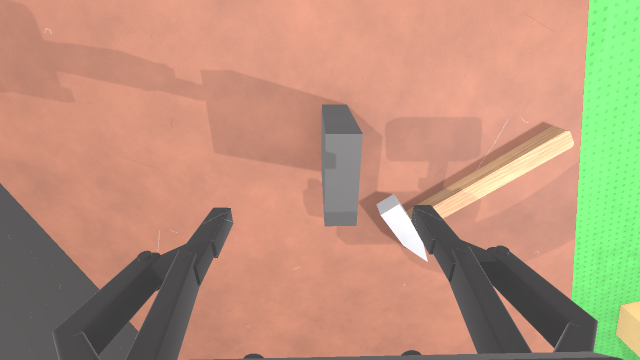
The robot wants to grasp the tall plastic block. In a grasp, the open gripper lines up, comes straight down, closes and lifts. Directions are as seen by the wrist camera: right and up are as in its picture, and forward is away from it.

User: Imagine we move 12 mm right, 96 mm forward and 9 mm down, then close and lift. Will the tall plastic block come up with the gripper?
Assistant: No.

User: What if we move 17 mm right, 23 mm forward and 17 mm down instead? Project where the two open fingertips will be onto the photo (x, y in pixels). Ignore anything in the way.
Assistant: (272, 239) and (427, 236)

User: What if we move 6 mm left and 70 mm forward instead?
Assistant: (252, 204) and (374, 202)

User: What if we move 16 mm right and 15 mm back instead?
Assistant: (256, 219) and (455, 216)

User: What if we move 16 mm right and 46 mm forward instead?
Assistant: (276, 207) and (413, 205)
